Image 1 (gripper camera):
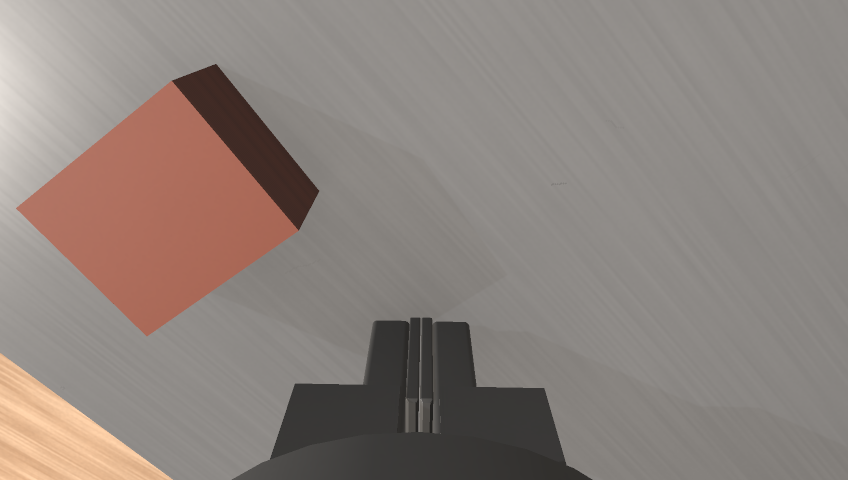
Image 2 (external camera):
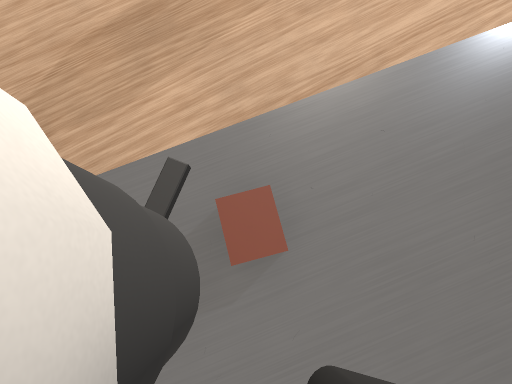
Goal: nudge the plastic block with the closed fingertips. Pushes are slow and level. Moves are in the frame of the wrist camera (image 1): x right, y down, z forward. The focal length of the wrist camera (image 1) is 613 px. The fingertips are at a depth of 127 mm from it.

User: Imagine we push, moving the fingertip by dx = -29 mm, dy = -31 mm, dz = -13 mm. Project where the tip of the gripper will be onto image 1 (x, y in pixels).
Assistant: [262, 195]

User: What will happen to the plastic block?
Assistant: It slides, and turns counterclockwise by about 20° (seen from above).

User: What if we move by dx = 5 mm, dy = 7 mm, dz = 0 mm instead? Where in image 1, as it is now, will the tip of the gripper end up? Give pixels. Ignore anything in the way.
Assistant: [445, 383]

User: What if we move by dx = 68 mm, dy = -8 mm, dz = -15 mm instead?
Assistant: [792, 319]

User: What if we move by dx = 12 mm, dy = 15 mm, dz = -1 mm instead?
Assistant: [479, 420]
